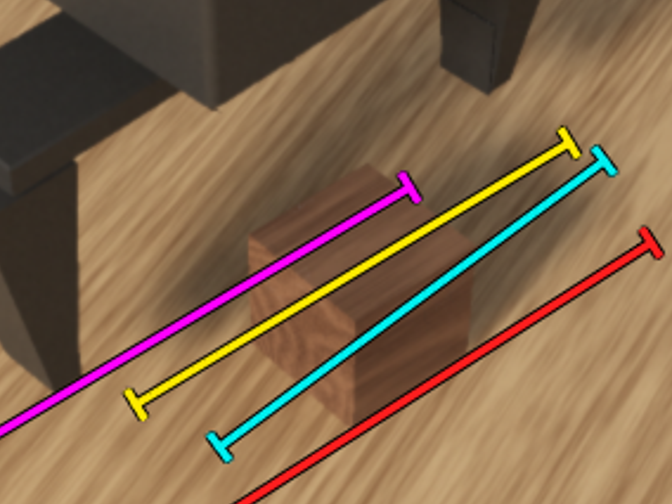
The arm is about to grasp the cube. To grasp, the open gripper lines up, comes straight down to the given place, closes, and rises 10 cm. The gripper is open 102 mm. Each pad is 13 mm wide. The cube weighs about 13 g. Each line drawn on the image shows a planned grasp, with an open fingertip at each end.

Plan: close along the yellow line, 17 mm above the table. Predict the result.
It's held firmly, and lifts cleanly.
